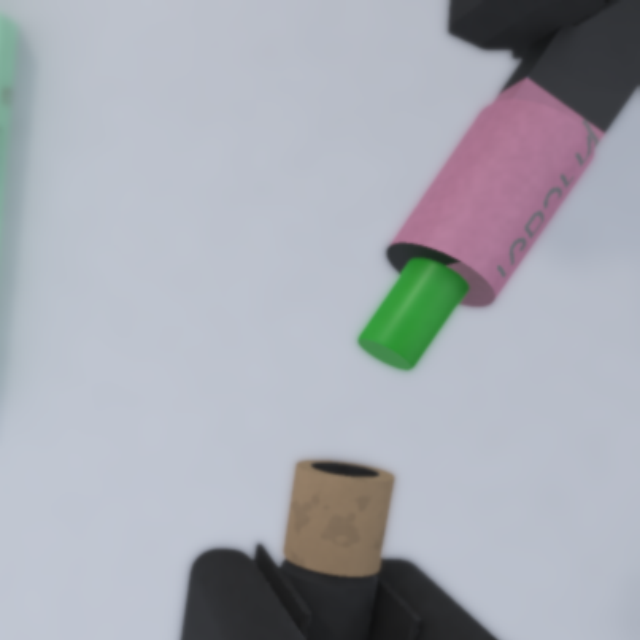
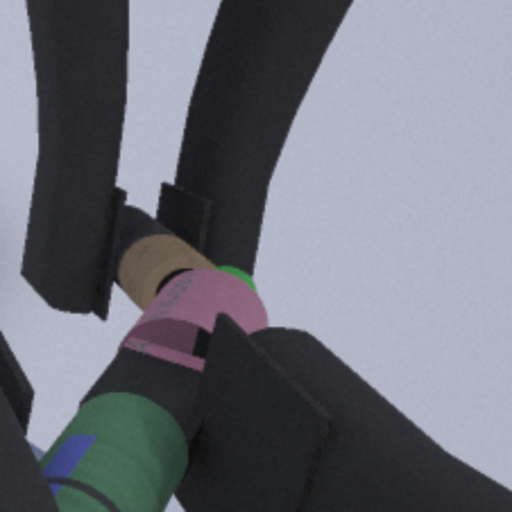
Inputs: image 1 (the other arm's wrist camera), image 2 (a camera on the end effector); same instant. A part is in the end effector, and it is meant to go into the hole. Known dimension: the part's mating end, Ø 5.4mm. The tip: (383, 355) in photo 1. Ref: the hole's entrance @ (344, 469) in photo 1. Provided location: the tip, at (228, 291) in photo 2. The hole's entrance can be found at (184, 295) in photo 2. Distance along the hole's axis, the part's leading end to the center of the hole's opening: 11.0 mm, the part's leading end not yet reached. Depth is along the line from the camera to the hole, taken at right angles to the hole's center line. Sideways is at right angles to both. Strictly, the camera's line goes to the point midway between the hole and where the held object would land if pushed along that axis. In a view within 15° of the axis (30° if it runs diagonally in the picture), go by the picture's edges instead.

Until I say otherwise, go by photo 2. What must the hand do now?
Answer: Tilt the part's rear end 30° right and 4° toward the top of the picture, pivoting on its tip. Shift the part 4 mm toward the bottom of the picture. Then guide it straight in.
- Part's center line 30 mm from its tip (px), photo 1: (596, 46)
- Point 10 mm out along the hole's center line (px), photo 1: (362, 362)
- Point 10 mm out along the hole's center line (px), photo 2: (218, 325)
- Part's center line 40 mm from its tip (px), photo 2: (110, 473)
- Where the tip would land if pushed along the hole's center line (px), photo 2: (190, 260)
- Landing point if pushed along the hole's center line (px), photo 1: (362, 479)
